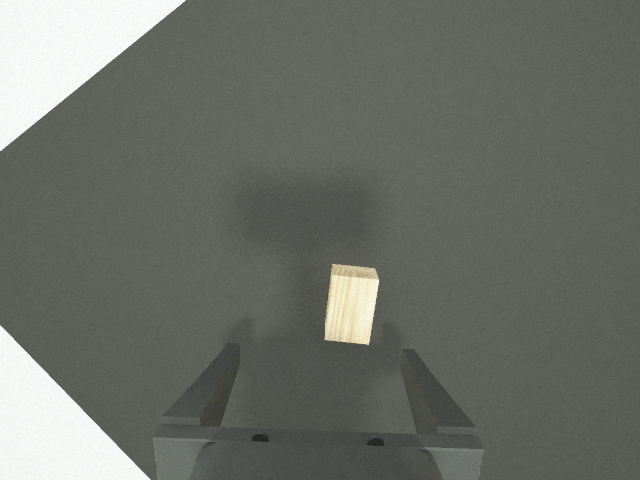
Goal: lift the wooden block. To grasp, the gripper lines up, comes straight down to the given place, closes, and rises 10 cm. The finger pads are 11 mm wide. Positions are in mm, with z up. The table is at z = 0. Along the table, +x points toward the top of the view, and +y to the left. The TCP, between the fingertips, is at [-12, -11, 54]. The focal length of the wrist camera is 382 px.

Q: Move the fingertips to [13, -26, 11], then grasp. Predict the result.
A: It's held firmly, and lifts cleanly.
